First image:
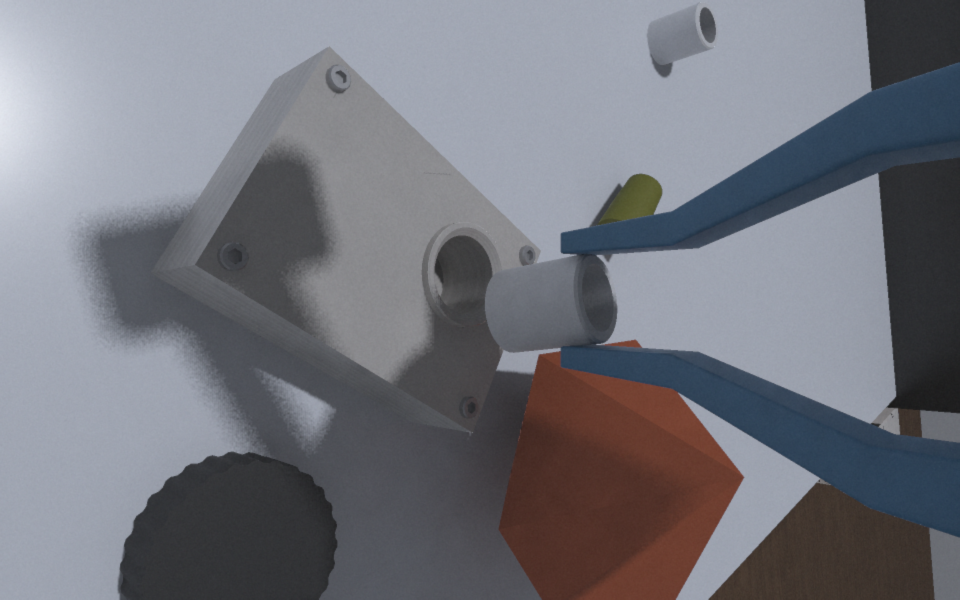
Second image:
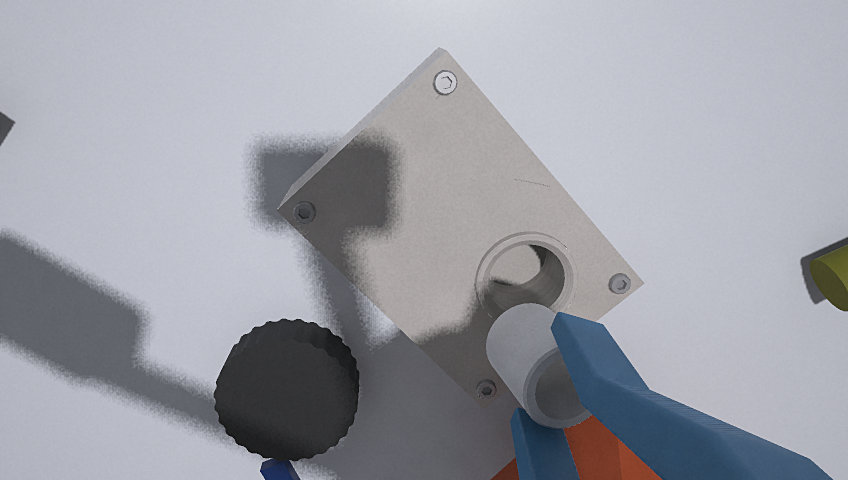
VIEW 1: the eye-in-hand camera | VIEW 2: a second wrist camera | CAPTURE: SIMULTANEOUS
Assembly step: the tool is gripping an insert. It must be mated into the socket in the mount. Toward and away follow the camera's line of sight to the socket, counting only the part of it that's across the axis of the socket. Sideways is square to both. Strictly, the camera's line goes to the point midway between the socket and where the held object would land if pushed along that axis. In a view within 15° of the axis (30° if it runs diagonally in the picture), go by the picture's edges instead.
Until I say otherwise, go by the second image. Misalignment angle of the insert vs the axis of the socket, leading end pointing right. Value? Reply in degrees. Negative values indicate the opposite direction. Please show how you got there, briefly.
Leading end at (524, 341)
20 mm back along its center line: (557, 376)
If it were straight, that would be at (541, 382)
The difference has a component of 16.4 px right
At about 4.25 px/mm, that's 16.4 / 4.25 = 3.9 mm
Its back end leans asin(3.9 / 20) = 11° that way, so its leading end points left
Answer: -11

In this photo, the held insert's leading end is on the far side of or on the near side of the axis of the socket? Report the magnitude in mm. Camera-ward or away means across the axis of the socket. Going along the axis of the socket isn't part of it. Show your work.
The second image: leading end at (524, 341), socket at (528, 283)
The first image: leading end at (509, 311), socket at (469, 274)
Let g be the gap along the axis, d the offset away from the second image's camera, and s the offset to the right in the second image
s ≈ -7.7 mm
In the second image it looks 13.1 mm out along the axis: 0.44 g + 0.9 d + 0.04 s = 13.1
In the first image it looks 9.6 mm out along the axis: 0.68 g + 0.45 d + 0.57 s = 9.6
Solving: g = 15.8 mm, d = 7.2 mm
Answer: 7.2 mm to the far side
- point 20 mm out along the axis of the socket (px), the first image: (522, 269)
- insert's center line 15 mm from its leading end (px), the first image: (559, 303)
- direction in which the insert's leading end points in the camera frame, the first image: [-0.80, 0.14, 0.59]
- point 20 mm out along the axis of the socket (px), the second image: (544, 314)
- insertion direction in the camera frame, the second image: [-0.05, -0.33, 0.94]
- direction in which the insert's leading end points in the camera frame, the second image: [-0.24, -0.27, 0.93]
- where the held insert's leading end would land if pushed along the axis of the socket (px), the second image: (513, 315)
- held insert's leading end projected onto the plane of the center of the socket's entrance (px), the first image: (468, 312)

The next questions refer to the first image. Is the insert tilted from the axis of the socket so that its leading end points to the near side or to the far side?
near side

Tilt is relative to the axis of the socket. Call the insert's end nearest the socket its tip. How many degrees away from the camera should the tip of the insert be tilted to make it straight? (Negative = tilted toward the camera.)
10°
